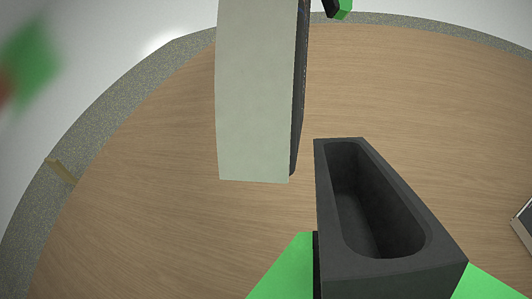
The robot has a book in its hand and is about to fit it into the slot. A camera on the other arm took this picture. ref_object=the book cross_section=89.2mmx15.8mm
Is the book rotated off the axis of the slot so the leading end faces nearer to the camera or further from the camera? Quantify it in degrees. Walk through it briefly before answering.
If it were straight, the book would be seen about 79° from end-on
It's seen about 77° from end-on
Its tail end leans 79 - 77 = 2° nearer to the camera, so its leading end points further from the camera
Answer: 2° further
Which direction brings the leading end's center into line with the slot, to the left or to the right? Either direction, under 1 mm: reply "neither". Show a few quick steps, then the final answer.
Leading end at (280, 131), slot at (355, 168)
Gap along the axis ≈ 13.8 mm
Pushed straight in, it lands at (283, 166)
Its miss has a component of 72.2 px to the left
Scale that way ≈ 2.65 px/mm
Offset = 72.2 / 2.65 = 27.2 mm
Answer: right
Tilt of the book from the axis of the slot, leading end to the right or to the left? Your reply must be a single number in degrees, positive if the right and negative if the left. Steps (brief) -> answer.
Leading end at (280, 131)
30 mm back along its center line: (283, 51)
If it were straight, that would be at (273, 52)
The difference has a component of 10.1 px to the right
At about 2.8 px/mm, that's 10.1 / 2.8 = 3.6 mm
Its tail end leans asin(3.6 / 30) = 7° that way, so its leading end points to the left
Answer: -7
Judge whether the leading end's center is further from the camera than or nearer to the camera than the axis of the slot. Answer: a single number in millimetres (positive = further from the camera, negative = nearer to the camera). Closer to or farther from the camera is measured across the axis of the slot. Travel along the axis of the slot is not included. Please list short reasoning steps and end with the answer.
Leading end at (280, 131), slot at (355, 168)
Gap along the axis ≈ 13.8 mm
Pushed straight in, it lands at (283, 166)
Its miss has a component of 5.1 px further from the camera
Scale that way ≈ 0.91 px/mm
Offset = 5.1 / 0.91 = 5.6 mm
Answer: 5.6
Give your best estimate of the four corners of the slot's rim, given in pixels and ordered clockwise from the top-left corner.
(322, 140), (356, 138), (439, 246), (348, 257)
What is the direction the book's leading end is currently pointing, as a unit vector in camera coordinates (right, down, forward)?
[-0.06, 0.91, 0.42]
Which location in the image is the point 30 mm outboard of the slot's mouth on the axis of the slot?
(354, 85)
